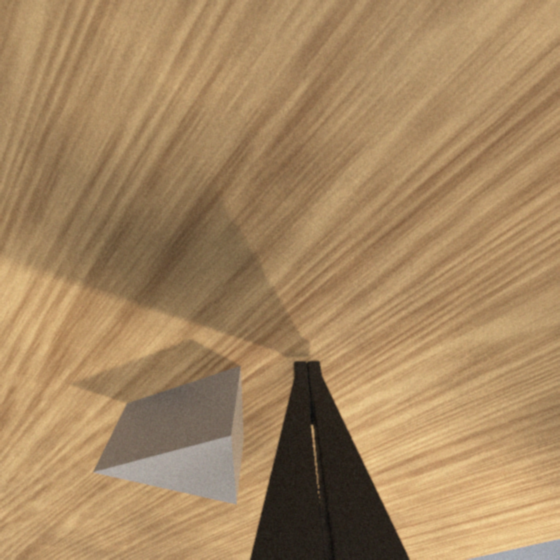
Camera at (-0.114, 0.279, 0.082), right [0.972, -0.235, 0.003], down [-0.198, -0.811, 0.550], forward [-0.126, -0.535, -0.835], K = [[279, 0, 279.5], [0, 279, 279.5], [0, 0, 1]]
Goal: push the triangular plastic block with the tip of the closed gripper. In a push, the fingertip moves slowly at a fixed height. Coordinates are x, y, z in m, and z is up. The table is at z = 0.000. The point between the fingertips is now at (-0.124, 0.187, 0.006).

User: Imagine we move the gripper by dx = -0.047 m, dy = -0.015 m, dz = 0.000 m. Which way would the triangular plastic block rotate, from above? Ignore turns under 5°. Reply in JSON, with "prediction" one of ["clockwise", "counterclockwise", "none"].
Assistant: {"prediction": "counterclockwise"}

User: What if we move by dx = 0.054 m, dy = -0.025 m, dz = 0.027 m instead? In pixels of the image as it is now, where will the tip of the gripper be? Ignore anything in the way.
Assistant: (478, 452)

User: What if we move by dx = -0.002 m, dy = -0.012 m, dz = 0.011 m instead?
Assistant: (308, 409)
